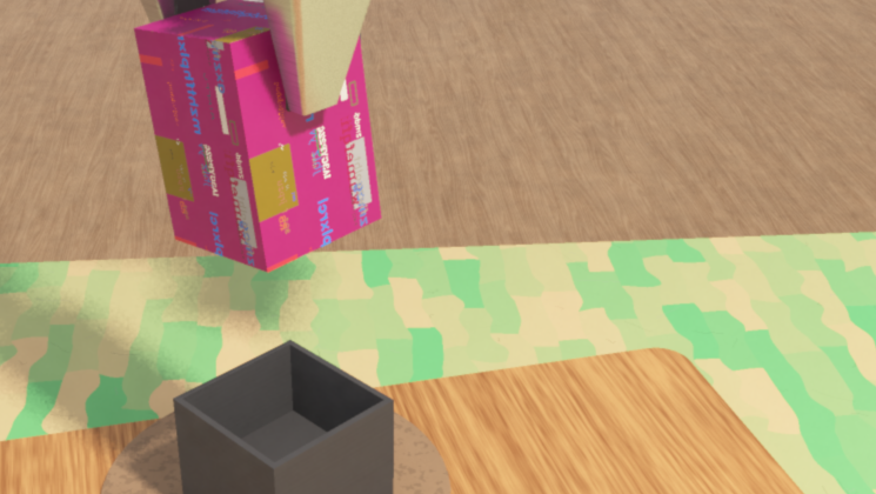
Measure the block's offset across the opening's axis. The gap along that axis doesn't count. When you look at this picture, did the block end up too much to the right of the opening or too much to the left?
right
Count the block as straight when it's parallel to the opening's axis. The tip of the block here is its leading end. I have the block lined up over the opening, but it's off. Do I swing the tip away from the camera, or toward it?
Away from the camera.
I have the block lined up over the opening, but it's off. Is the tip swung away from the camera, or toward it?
Toward the camera.
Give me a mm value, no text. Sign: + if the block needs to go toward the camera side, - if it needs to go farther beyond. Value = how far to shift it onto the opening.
-2.3
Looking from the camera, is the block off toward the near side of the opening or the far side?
Near side
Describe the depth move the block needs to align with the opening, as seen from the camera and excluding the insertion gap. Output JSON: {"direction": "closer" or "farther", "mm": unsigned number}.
{"direction": "farther", "mm": 2.3}
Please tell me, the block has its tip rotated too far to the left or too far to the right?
Too far to the right.
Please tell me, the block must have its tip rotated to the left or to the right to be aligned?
To the left.
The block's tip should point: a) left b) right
a
